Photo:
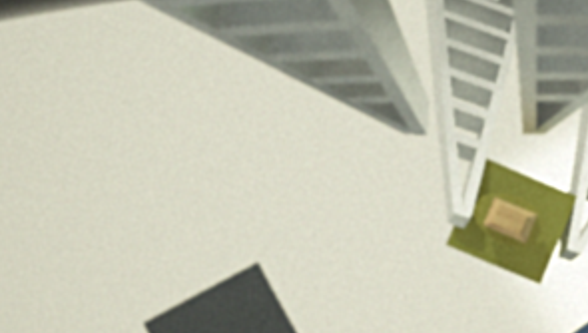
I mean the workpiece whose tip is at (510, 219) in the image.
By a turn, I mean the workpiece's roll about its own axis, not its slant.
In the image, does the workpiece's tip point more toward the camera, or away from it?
toward
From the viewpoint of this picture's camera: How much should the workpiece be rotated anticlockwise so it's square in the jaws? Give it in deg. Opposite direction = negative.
5
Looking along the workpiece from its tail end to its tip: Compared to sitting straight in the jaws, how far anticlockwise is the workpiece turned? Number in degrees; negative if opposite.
5
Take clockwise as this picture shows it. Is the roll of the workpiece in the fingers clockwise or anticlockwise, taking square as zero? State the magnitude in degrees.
clockwise, 5 deg
